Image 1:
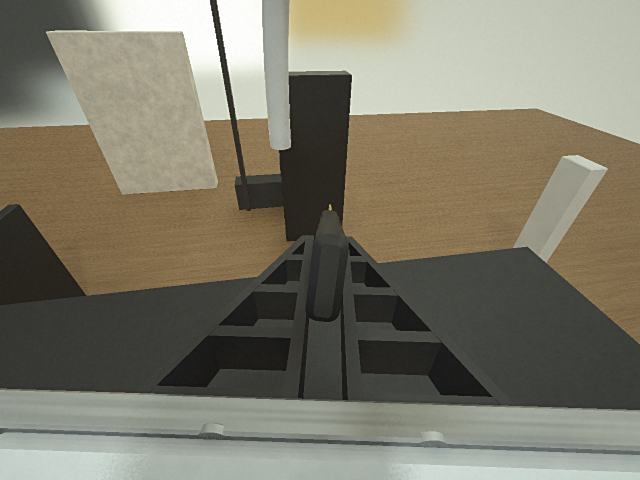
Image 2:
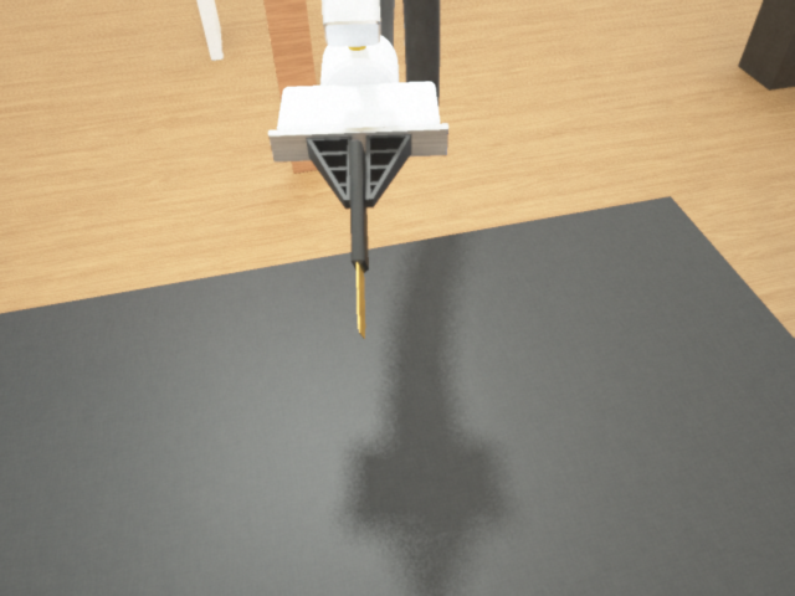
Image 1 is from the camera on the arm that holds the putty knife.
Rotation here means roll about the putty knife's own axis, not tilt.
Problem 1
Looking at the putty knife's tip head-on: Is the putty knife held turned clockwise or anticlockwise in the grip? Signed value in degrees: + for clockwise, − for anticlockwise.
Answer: -6
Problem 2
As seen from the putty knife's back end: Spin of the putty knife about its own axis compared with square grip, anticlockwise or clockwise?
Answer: clockwise
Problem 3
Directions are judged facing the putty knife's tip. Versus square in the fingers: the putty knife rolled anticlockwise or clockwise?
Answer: anticlockwise
